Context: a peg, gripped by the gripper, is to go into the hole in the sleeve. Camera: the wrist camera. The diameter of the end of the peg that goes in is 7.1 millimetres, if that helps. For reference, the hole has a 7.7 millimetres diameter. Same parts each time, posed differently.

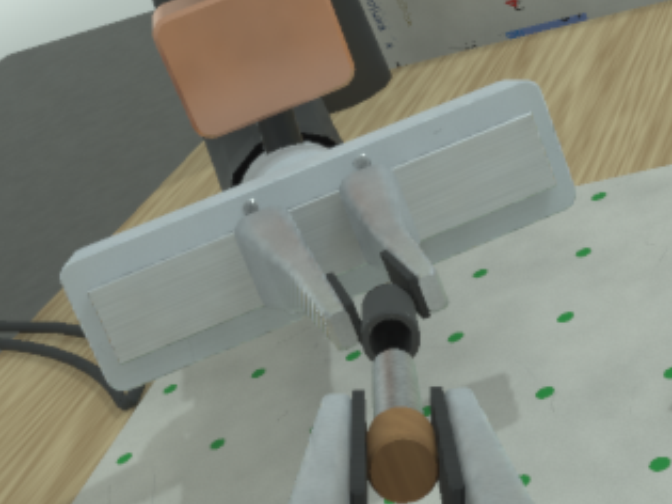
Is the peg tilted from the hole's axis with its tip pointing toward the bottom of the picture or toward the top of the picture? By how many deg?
0 degrees
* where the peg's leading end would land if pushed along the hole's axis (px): (391, 340)

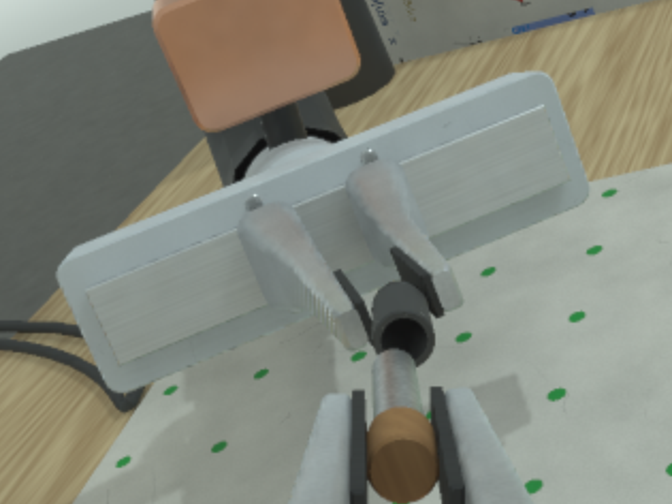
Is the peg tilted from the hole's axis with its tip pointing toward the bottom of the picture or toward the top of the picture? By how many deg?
0 degrees
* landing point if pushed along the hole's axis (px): (392, 356)

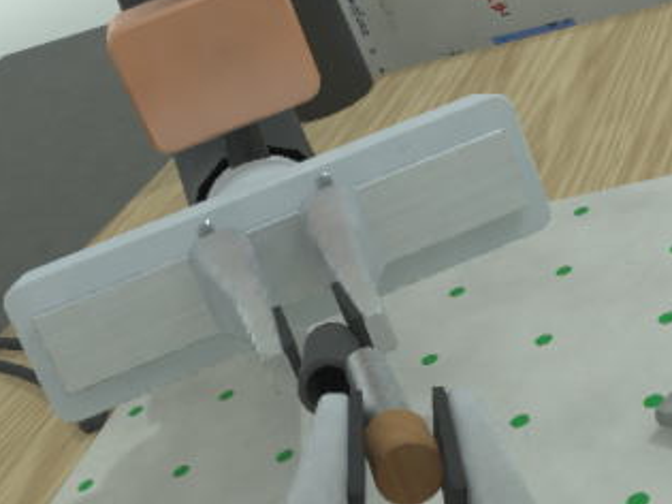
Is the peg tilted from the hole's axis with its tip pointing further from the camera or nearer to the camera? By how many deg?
1 degree nearer
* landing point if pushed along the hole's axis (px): (367, 367)

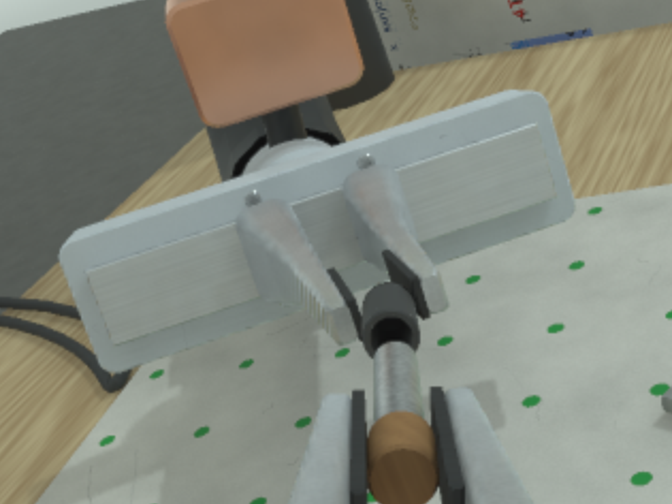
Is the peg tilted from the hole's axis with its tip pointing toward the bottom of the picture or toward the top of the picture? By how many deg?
3 degrees up
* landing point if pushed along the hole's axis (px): (392, 328)

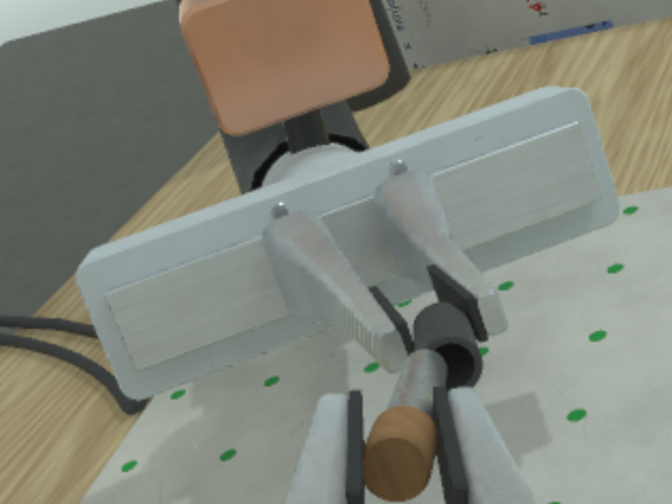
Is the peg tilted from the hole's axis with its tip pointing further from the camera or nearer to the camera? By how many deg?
2 degrees further
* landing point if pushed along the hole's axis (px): (425, 369)
